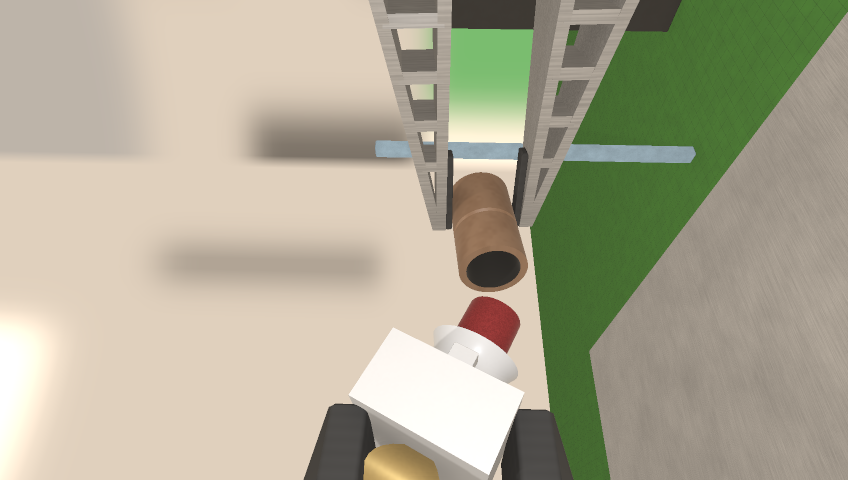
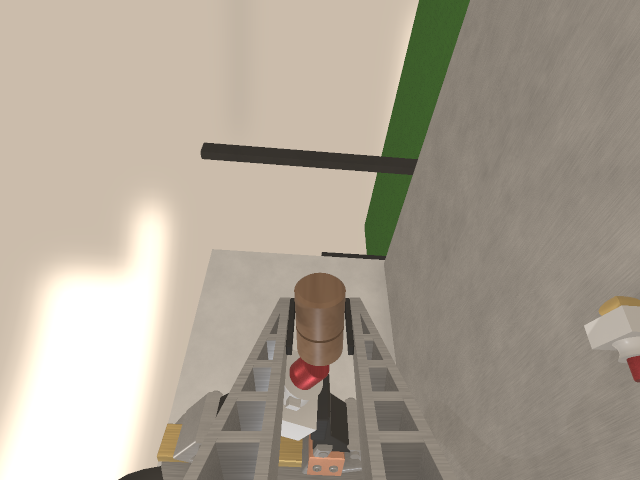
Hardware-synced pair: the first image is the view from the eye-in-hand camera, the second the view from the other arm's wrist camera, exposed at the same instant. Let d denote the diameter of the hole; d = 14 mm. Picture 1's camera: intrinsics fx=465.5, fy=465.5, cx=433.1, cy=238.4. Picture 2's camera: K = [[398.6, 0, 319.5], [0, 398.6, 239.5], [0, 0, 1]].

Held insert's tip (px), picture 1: [495, 313]
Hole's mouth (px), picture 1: [493, 269]
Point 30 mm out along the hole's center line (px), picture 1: [515, 375]
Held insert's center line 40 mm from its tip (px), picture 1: [411, 474]
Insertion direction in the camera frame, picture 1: [-0.06, -0.69, 0.72]
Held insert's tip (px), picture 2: [317, 363]
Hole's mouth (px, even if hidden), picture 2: [319, 346]
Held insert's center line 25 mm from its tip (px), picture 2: [287, 386]
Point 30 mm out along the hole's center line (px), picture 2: [319, 391]
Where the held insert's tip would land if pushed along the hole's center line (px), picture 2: [317, 343]
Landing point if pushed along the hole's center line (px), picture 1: [488, 274]
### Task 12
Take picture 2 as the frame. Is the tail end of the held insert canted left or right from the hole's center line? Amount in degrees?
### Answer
Left, 32 degrees
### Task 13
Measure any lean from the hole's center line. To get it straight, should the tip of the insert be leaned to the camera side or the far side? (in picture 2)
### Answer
Lean it 9° to the far side.
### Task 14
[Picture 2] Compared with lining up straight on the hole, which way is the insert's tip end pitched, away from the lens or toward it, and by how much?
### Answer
Toward the lens, 9°
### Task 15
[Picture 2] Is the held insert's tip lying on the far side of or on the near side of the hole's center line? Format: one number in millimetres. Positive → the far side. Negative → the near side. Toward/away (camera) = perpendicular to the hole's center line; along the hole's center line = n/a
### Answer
1.5
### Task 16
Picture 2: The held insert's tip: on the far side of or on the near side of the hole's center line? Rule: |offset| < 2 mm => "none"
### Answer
none
